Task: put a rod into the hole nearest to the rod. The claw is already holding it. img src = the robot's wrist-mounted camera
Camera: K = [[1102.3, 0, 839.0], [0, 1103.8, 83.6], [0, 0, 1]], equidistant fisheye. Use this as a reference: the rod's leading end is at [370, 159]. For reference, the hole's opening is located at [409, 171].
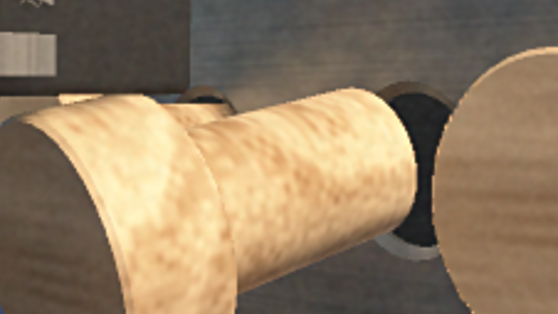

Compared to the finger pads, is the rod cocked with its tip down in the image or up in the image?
up
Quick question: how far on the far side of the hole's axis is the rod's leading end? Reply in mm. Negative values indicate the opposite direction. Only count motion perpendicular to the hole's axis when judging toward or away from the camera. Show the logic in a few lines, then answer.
Tip at [370, 159], hole at [409, 171]
Gap along the axis ≈ 10.1 mm
Pushed straight in, it lands at [429, 154]
Its miss has a component of 21.0 px closer to the camera
Scale that way ≈ 6.45 px/mm
Offset = 21.0 / 6.45 = 3.3 mm
Answer: -3.3
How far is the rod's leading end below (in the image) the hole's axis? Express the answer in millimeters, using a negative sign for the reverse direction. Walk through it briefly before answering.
Tip at [370, 159], hole at [409, 171]
Gap along the axis ≈ 10.1 mm
Pushed straight in, it lands at [429, 154]
Its miss has a component of 15.1 px up in the image
Scale that way ≈ 8.7 px/mm
Offset = 15.1 / 8.7 = 1.7 mm
Answer: -1.7
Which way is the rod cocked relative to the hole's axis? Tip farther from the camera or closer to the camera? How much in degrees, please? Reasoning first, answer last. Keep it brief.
If it were straight, the rod would be seen about 43° from end-on
It's seen about 45° from end-on
Its tail end leans 45 - 43 = 2° farther from the camera, so its tip points closer to the camera
Answer: 2° closer
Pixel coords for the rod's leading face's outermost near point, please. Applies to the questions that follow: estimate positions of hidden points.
[412, 155]
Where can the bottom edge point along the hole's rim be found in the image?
[418, 249]
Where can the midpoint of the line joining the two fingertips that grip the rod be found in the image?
[170, 238]
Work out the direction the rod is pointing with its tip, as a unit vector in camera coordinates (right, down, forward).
[0.32, -0.16, 0.93]
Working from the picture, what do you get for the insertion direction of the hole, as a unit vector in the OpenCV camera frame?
[0.32, 0.00, 0.95]
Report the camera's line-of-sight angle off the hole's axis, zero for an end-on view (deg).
41
